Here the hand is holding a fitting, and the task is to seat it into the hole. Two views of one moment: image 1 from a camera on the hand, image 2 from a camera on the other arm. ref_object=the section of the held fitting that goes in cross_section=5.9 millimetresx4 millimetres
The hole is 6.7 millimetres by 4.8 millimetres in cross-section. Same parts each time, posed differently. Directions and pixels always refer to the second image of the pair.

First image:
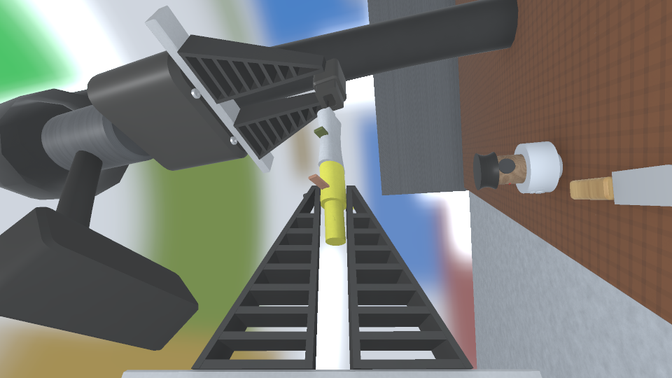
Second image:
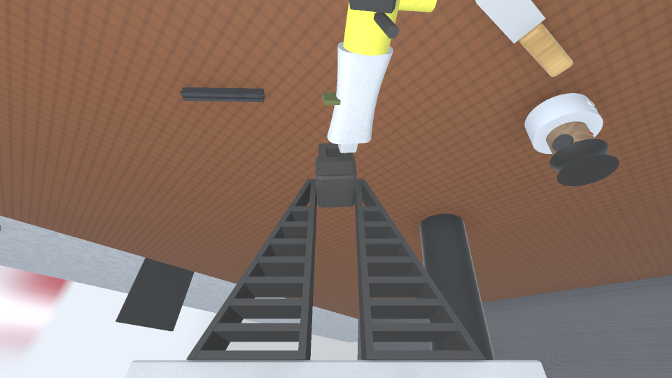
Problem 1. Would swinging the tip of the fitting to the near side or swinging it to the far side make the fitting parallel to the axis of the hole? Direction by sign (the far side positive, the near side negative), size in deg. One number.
0.7
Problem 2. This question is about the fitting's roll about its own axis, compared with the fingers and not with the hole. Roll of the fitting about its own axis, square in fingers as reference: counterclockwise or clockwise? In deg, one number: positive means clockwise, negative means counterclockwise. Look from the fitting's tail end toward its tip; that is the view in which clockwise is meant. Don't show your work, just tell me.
-31.3
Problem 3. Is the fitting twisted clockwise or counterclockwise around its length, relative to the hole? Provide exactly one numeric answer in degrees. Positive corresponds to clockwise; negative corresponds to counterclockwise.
-10.4
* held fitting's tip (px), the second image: (347, 149)
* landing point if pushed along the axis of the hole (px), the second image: (346, 155)

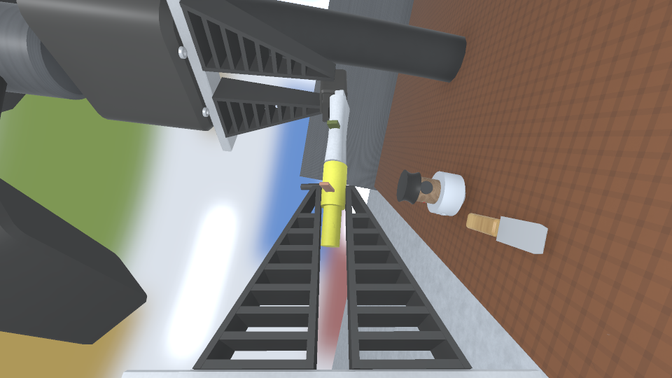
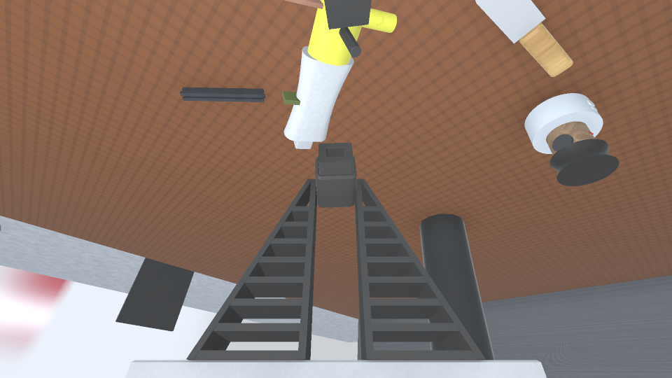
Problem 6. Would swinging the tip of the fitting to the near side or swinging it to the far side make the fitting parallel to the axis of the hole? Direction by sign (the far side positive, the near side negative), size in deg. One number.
-3.9
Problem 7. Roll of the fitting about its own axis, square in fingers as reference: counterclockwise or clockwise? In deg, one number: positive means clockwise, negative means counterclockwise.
-13.8
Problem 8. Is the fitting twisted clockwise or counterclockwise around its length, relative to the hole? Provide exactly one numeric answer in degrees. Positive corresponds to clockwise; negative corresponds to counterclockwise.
-14.7
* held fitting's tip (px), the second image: (302, 145)
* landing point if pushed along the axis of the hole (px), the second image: (302, 147)

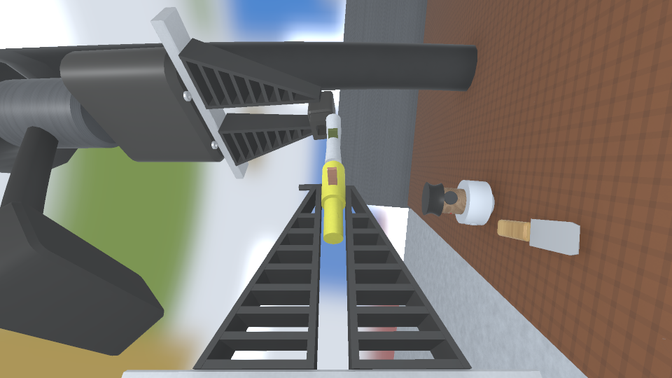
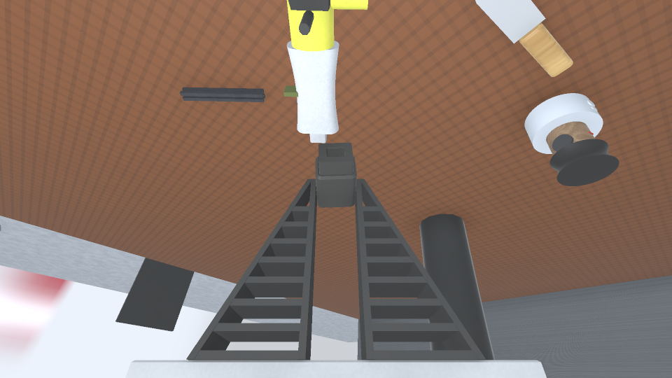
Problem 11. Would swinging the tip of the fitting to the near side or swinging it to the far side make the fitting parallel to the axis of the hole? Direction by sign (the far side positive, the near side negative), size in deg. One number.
0.0
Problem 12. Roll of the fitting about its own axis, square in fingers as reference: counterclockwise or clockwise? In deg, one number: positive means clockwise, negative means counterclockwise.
-2.4
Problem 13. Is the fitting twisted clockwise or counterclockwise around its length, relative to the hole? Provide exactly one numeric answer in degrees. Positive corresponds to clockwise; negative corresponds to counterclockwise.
5.4
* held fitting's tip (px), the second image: (318, 139)
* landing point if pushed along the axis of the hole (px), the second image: (318, 139)

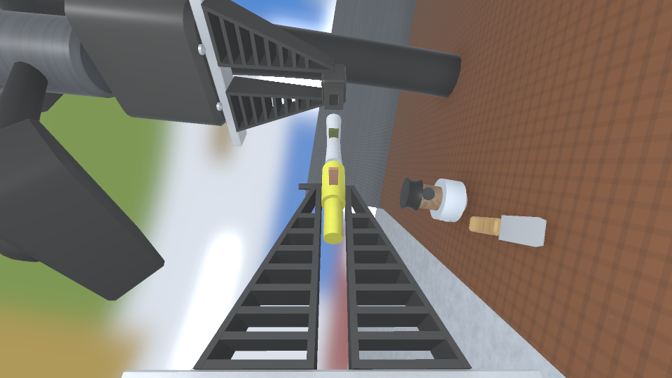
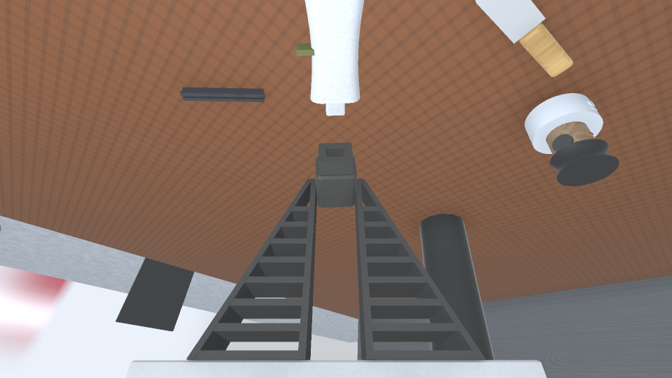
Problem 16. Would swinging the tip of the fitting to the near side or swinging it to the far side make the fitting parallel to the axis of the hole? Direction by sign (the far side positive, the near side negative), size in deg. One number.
0.0
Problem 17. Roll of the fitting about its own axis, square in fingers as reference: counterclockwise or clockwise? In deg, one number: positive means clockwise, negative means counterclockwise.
0.0
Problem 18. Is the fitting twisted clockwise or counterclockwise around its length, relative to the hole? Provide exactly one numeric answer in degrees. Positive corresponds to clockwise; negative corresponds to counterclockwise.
0.0
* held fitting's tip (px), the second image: (335, 112)
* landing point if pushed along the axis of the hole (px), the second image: (335, 152)

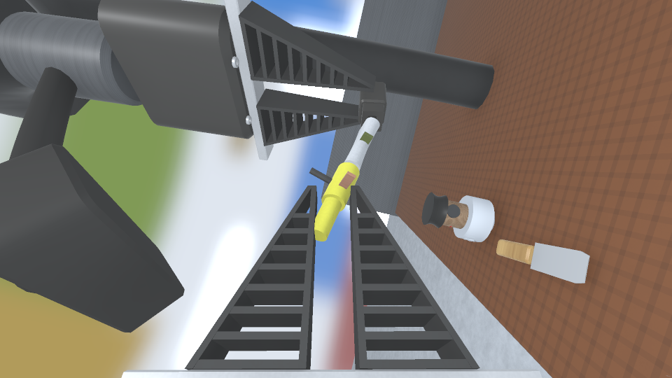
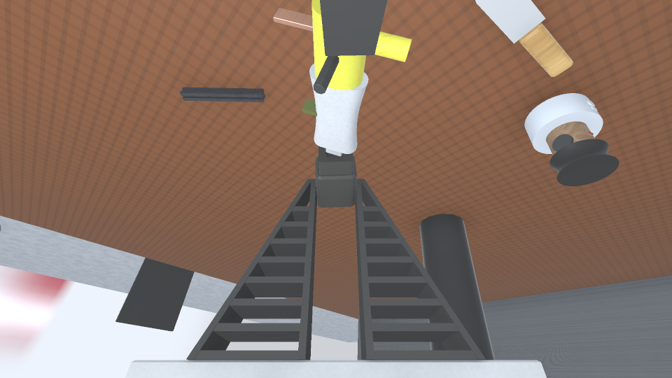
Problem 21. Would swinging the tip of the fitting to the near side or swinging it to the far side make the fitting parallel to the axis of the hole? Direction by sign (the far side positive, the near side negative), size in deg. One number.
-17.1
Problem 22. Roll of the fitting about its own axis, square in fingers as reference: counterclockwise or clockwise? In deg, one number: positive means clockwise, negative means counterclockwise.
20.1
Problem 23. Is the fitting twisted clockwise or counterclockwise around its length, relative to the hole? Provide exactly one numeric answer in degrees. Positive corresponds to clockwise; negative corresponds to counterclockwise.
20.4
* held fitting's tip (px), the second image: (335, 150)
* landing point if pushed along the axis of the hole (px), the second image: (335, 152)

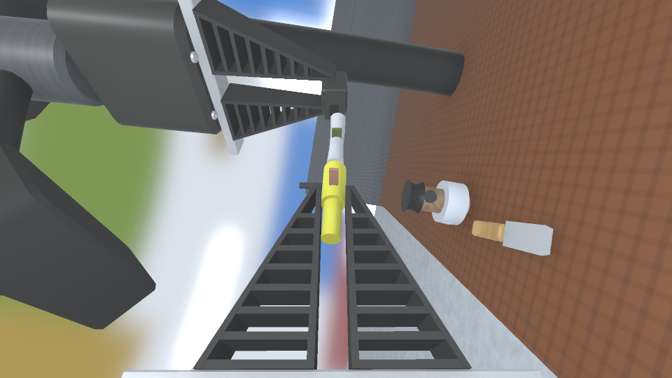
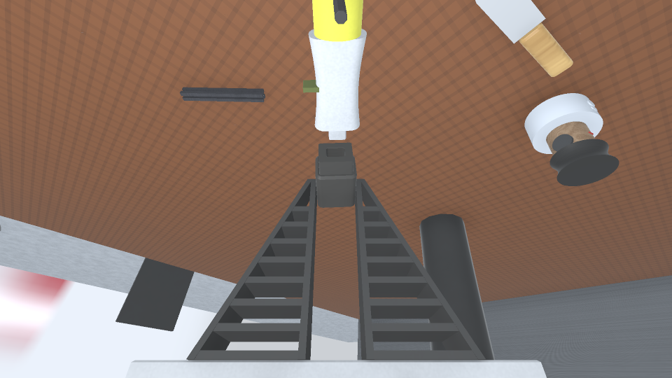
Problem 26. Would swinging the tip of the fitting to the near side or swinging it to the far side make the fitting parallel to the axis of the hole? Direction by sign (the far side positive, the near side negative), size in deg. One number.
-2.8
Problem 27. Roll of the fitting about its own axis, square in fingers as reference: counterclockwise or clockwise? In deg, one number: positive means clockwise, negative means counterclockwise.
0.0
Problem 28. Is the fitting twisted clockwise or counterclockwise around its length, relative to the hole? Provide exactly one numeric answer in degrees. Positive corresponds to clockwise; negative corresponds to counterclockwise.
0.0
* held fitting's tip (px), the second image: (337, 136)
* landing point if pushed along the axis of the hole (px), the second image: (337, 148)
